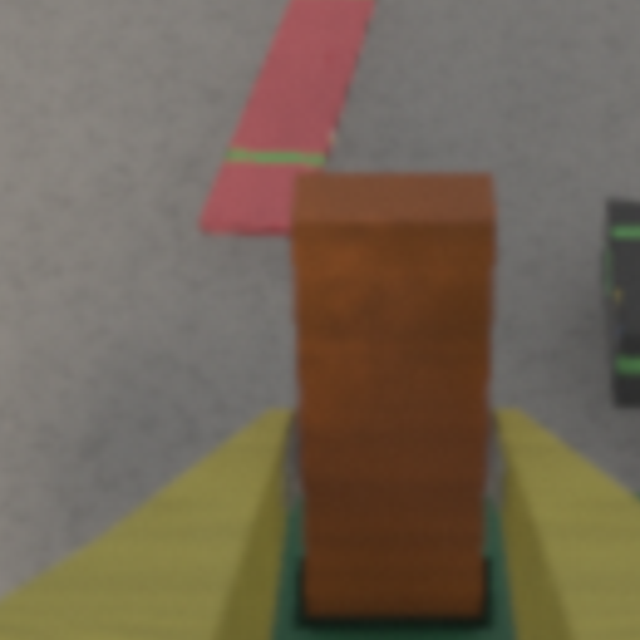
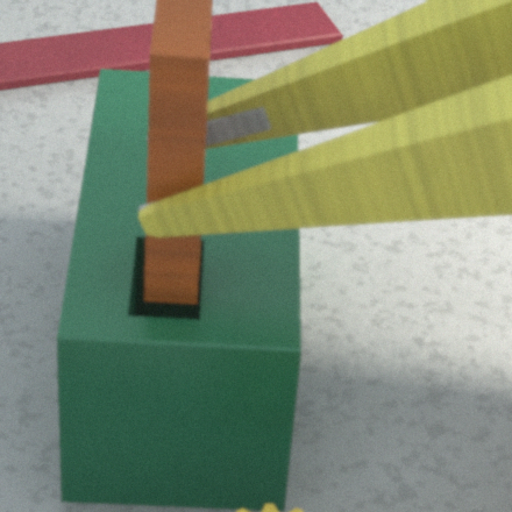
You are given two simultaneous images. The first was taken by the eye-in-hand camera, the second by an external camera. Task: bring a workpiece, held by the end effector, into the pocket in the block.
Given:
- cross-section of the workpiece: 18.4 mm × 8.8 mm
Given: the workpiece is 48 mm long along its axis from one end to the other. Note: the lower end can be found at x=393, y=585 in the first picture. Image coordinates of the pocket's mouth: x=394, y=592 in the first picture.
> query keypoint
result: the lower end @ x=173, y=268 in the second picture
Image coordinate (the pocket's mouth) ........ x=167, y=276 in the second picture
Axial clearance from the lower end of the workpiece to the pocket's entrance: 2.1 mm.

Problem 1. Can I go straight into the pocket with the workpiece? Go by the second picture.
Yes. It's lined up and straight, so slide it straight in.
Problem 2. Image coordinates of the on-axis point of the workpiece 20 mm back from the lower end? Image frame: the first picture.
x=393, y=440
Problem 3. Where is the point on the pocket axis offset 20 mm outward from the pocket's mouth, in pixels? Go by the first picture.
x=394, y=450
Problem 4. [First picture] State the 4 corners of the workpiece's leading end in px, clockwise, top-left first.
x=310, y=557, x=477, y=557, x=480, y=613, x=307, y=613
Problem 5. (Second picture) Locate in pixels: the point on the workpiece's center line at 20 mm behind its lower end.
x=176, y=174
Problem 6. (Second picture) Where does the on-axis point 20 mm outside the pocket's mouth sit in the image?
x=170, y=183
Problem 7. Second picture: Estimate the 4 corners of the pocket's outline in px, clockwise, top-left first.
x=136, y=236, x=204, y=240, x=199, y=319, x=127, y=315
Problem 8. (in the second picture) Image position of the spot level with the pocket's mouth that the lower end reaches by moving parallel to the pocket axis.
x=173, y=277
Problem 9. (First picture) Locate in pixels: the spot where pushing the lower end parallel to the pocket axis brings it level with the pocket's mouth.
x=393, y=598
